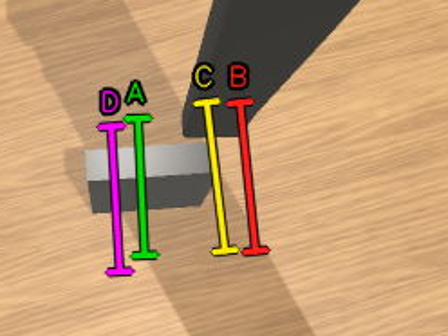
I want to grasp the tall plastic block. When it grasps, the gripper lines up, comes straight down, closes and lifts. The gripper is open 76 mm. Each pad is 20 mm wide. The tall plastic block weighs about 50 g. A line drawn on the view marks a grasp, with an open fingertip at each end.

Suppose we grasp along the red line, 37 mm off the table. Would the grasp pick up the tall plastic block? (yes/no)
no
